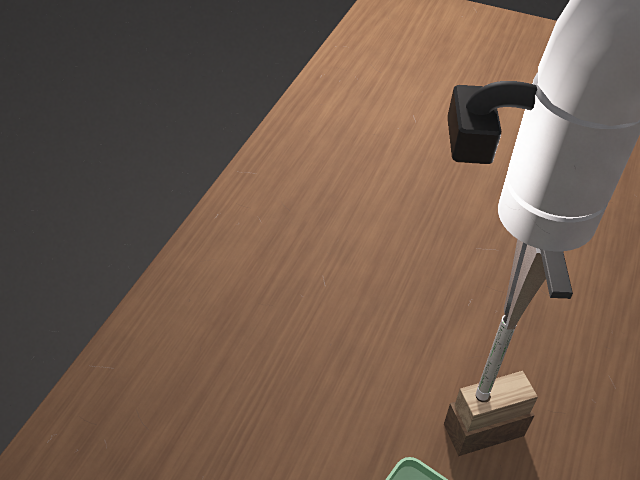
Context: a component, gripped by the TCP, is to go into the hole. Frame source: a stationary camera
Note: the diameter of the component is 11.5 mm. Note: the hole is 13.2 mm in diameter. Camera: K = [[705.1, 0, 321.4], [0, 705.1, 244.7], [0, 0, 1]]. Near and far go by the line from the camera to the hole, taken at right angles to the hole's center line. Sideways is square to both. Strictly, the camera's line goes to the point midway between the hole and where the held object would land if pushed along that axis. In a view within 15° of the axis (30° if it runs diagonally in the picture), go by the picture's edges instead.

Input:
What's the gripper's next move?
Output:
Shift the component 1.0 mm right. Then slide it straight in.
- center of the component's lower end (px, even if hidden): [482, 395]
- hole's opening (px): [483, 395]
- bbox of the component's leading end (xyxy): [476, 390, 487, 399]
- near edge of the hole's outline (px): [480, 402]
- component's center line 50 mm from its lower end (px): [493, 364]
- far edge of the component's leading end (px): [483, 390]
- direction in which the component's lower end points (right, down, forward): [-0.01, 0.66, 0.75]
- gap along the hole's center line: 1.3 mm
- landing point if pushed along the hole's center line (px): [481, 395]
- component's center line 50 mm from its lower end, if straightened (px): [493, 364]
